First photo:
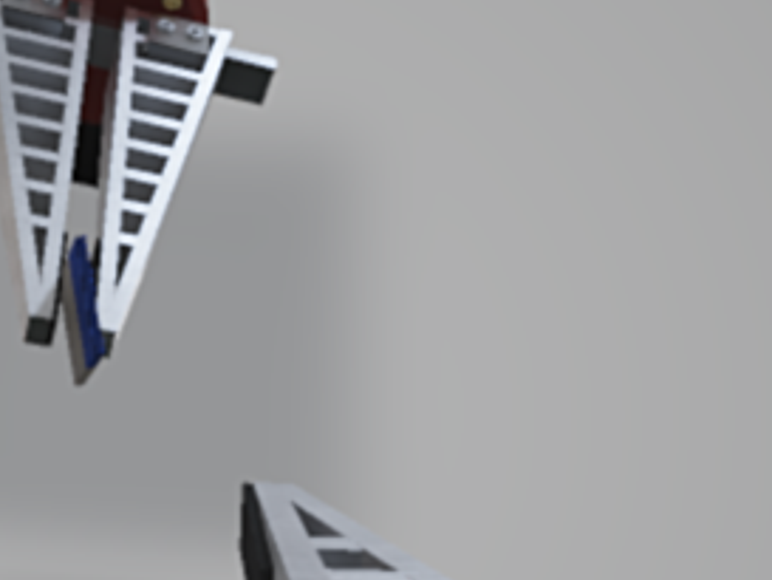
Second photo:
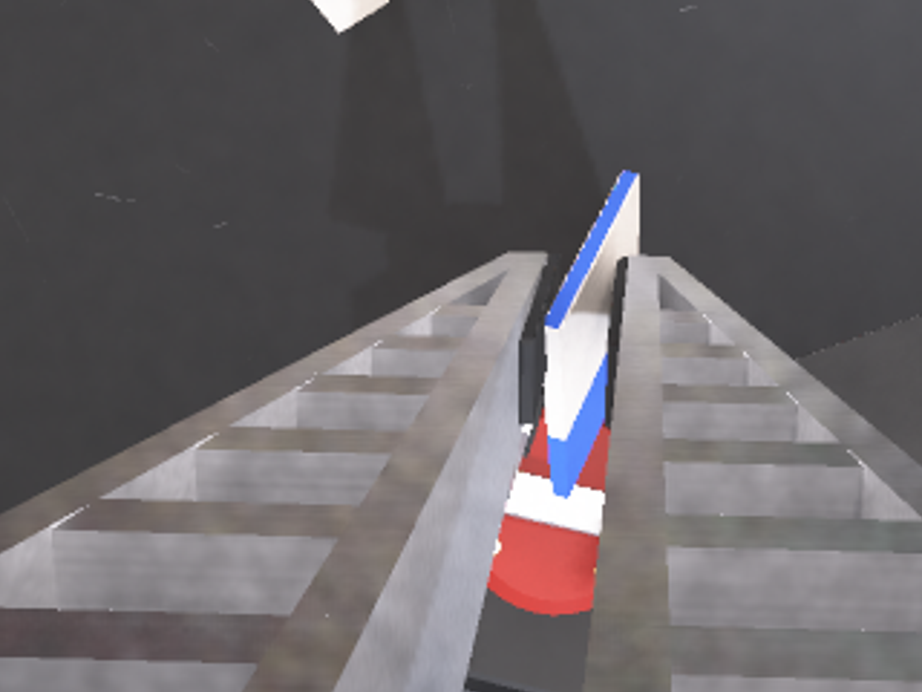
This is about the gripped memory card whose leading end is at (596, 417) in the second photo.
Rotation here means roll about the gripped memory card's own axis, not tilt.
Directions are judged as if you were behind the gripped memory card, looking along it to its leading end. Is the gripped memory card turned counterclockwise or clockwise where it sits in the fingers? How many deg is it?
Clockwise, 18.1°
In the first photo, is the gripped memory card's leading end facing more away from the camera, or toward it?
Toward
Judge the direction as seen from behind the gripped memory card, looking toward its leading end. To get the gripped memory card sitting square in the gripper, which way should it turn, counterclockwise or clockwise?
Counterclockwise
